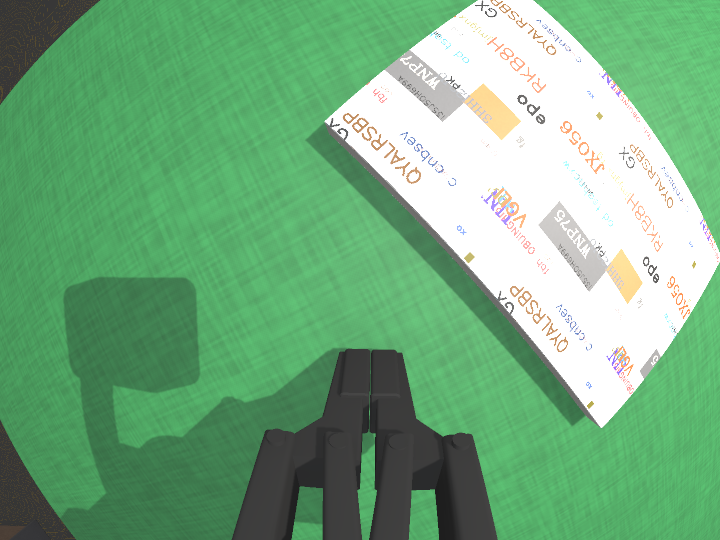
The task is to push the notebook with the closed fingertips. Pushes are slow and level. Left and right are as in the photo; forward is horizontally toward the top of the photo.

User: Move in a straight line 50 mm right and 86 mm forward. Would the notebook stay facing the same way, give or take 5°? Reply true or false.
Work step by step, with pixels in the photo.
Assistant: The push goes from (370, 368) to (511, 122).
In the photo, it goes mostly up.
The center of mass is at (575, 195).
The push's line passes left of the center of mass.
Pushing up, left of the center of mass, turns it clockwise.
Answer: false

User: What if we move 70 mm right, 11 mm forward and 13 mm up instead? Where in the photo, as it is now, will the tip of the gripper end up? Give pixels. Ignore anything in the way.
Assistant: (578, 338)
